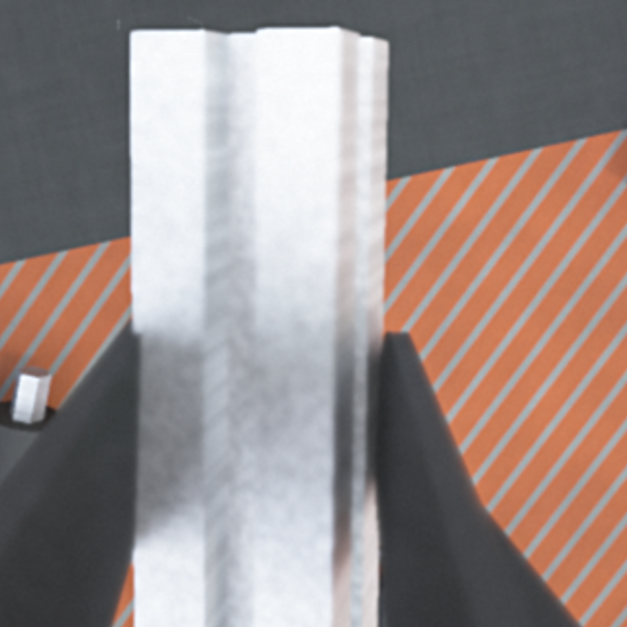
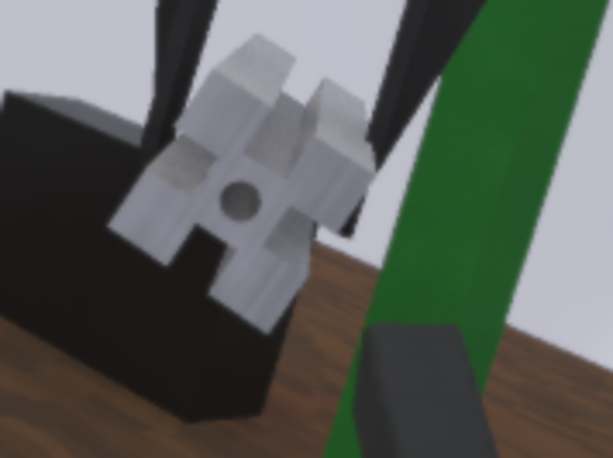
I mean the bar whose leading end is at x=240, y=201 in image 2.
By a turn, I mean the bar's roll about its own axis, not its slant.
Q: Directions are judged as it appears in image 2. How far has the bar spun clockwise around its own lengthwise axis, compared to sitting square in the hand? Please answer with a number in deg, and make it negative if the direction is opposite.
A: 17

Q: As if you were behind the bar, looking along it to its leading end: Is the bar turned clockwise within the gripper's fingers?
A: No

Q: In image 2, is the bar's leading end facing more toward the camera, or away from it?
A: Toward

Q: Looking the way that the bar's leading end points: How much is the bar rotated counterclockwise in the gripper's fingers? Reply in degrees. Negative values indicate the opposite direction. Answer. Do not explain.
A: 17

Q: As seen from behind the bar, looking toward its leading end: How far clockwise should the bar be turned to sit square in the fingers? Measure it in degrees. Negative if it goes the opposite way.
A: 17
